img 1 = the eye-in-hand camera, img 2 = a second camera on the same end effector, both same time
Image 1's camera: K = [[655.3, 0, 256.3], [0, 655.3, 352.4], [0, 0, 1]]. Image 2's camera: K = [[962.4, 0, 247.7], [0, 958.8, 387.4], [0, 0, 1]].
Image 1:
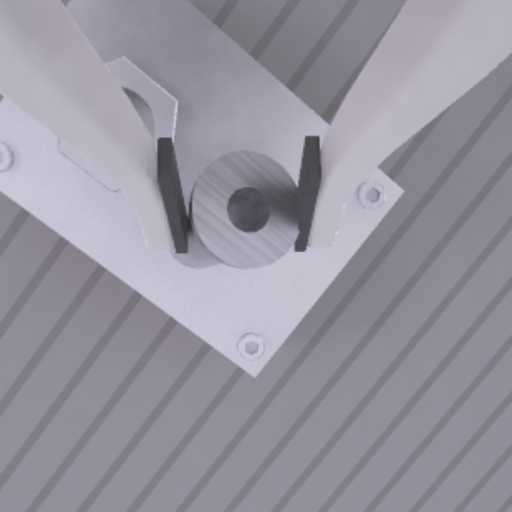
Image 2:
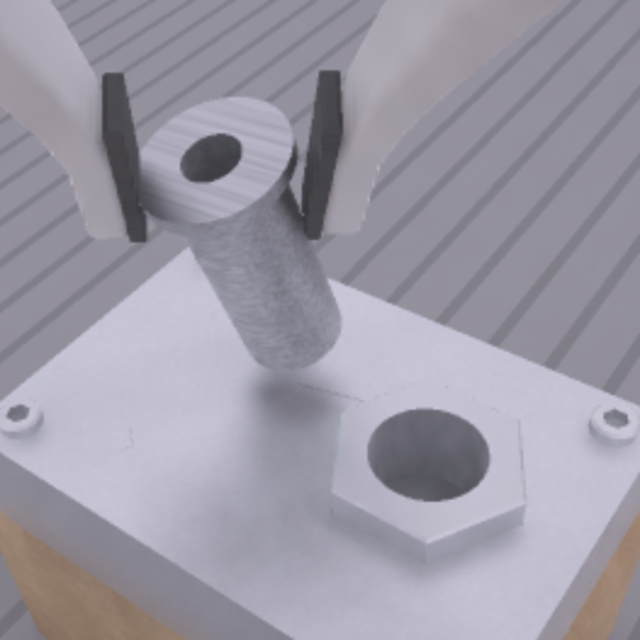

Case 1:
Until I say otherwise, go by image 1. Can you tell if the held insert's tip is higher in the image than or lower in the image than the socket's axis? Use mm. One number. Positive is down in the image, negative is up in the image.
21.8
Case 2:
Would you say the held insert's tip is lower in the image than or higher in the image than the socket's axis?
lower
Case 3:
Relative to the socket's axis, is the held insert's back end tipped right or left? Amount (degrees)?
right, 13°
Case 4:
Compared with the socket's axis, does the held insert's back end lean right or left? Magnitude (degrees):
right, 13°
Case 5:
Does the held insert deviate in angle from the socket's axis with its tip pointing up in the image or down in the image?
down
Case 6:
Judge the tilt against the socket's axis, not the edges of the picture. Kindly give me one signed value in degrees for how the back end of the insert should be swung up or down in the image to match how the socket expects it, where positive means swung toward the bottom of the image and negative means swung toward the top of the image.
+11°
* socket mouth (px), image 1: [117, 125]
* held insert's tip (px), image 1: [197, 235]
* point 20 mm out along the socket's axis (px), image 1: [105, 115]
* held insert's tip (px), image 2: [292, 328]
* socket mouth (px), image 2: [428, 453]
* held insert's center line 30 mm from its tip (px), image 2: [222, 181]
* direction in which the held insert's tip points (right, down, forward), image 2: [0.30, 0.51, 0.81]
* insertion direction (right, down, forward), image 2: [0.08, 0.69, 0.72]
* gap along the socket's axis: 2.2 mm
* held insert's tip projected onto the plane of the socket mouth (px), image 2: [293, 340]
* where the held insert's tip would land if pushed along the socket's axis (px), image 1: [197, 235]
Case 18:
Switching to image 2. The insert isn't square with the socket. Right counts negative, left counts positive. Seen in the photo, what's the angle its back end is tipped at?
12°
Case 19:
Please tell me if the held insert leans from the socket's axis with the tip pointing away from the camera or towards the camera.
away
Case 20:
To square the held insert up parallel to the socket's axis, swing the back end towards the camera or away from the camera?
away
